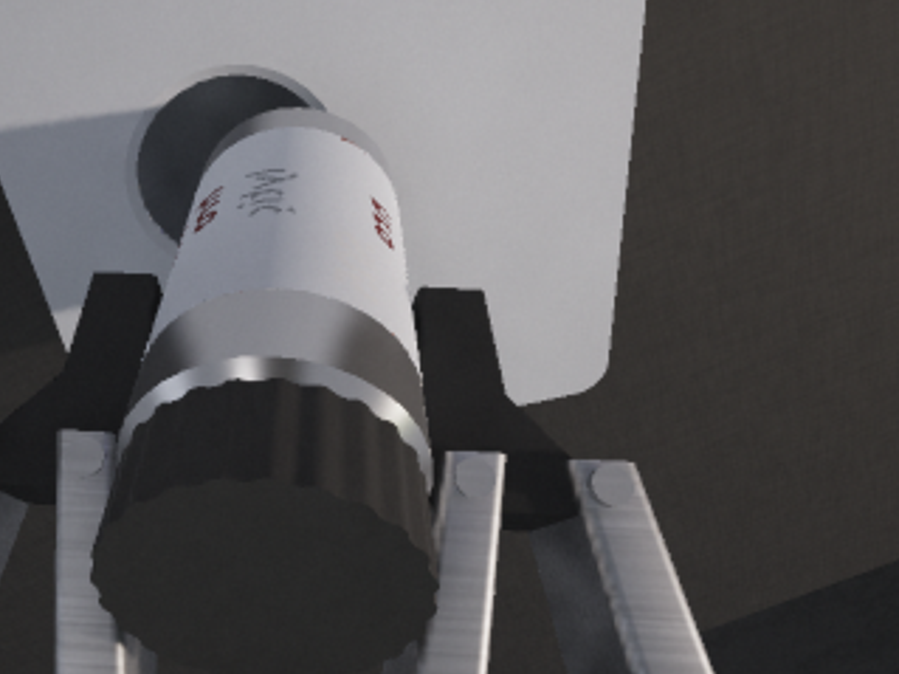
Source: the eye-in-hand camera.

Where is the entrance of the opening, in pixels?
(236, 177)
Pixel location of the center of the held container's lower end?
(297, 196)
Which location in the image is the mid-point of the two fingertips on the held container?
(285, 306)
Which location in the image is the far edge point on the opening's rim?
(264, 259)
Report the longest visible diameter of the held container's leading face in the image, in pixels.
169
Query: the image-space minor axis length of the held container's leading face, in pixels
152
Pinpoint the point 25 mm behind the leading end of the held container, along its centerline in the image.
(290, 276)
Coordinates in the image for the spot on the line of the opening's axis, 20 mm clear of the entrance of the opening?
(248, 225)
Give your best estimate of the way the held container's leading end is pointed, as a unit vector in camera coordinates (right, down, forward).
[0.08, -0.60, 0.79]
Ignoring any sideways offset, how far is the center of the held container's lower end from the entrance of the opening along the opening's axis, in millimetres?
5.8 mm
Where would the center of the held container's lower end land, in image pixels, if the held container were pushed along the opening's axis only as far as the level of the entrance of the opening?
(292, 184)
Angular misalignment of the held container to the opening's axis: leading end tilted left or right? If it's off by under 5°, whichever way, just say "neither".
Right
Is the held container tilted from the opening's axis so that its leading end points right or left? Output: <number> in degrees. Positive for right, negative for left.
12.2
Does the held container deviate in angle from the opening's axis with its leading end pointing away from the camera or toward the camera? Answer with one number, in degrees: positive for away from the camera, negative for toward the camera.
-1.2
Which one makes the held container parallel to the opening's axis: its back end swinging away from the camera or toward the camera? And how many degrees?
1.2° toward
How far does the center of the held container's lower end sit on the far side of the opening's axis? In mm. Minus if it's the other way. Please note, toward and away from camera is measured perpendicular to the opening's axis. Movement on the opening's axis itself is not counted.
4.6
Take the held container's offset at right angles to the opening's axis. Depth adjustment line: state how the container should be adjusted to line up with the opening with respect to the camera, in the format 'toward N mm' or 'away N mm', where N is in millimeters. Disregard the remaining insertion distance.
toward 4.6 mm
